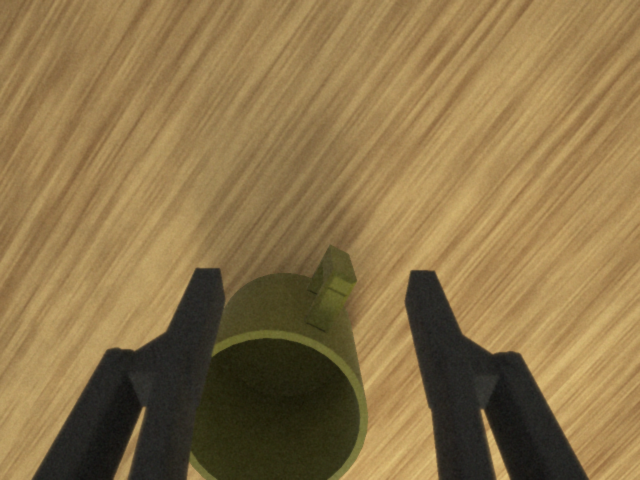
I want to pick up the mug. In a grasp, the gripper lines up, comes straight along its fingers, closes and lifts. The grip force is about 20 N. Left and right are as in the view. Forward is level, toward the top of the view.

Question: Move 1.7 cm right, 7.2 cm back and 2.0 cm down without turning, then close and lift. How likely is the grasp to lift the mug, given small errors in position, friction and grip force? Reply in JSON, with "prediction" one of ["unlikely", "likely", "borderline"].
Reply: {"prediction": "borderline"}

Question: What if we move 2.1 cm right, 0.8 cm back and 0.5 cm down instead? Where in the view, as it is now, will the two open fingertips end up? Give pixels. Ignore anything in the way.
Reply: [284, 302] and [460, 304]

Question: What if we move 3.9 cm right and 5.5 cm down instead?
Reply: [328, 249] and [462, 250]

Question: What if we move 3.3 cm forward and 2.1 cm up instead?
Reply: [201, 199] and [426, 201]

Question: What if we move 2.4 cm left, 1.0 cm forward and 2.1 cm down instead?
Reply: [173, 243] and [337, 245]
